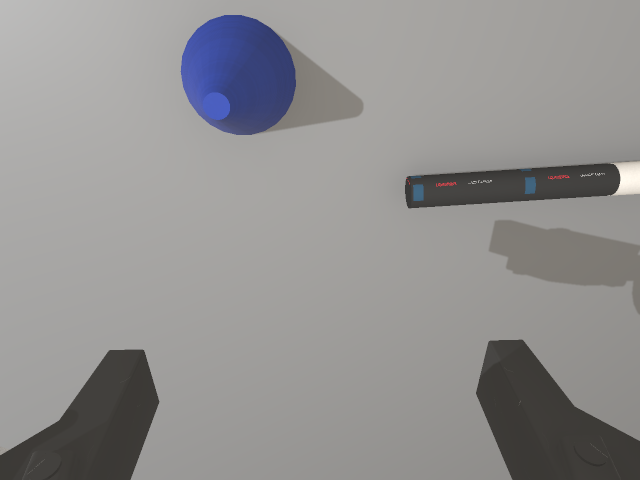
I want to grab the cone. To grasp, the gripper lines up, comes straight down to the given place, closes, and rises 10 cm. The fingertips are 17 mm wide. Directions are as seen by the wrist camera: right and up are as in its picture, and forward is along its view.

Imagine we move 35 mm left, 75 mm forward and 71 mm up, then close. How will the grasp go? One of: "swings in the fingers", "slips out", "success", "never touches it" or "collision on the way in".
slips out

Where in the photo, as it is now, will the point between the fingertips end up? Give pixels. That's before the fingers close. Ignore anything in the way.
(230, 137)

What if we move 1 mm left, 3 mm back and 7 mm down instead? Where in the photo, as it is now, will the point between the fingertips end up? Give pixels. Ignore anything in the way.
(312, 409)

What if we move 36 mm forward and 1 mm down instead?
(318, 338)

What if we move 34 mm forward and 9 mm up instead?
(318, 309)

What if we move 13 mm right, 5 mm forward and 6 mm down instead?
(371, 394)
